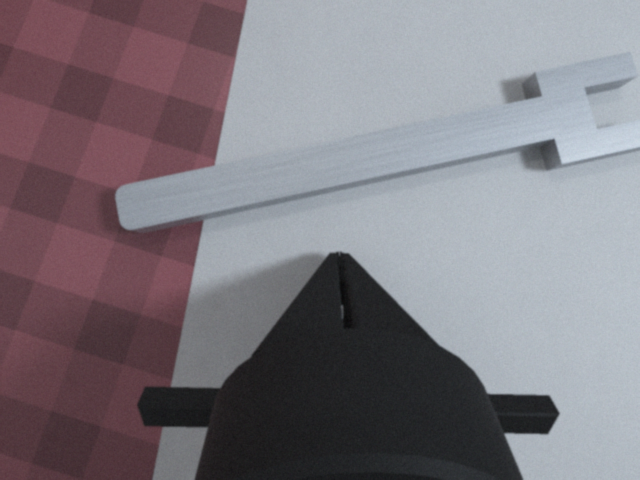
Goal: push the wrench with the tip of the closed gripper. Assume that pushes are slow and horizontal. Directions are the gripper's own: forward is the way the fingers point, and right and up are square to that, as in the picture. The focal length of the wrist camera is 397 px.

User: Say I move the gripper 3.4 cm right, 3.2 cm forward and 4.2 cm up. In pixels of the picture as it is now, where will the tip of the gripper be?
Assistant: [426, 132]

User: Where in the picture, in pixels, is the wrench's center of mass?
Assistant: [410, 150]

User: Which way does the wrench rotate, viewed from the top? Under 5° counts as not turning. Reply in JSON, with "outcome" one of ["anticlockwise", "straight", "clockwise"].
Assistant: {"outcome": "straight"}
